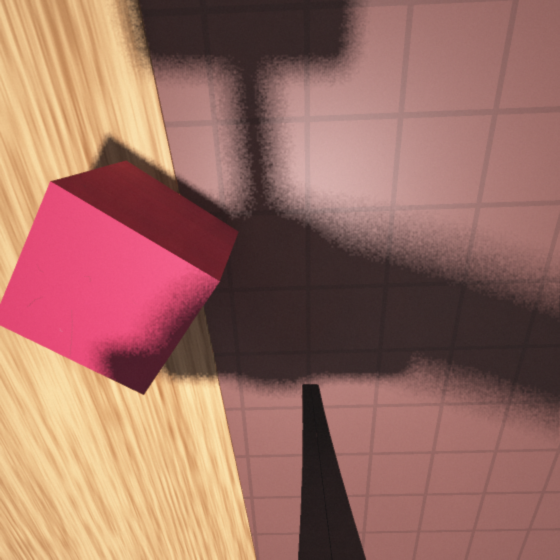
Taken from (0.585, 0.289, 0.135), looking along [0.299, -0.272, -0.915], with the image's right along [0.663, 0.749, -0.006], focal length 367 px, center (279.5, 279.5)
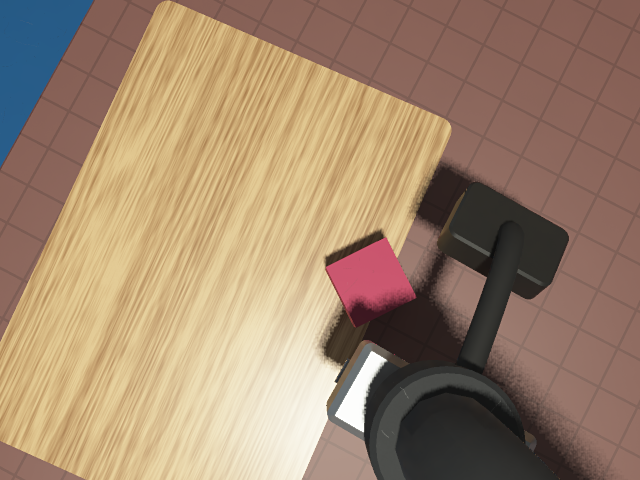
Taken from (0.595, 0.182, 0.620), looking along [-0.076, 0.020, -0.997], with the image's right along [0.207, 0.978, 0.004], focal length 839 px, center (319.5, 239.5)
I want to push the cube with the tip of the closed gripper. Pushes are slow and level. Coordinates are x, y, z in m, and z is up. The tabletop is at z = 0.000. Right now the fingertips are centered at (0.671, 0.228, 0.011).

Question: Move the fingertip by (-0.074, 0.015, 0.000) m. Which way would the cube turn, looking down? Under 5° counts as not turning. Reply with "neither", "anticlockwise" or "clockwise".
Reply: anticlockwise

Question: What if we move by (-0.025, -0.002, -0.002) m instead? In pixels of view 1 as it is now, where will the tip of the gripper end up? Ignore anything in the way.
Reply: (267, 350)

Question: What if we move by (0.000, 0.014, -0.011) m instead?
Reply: (333, 354)
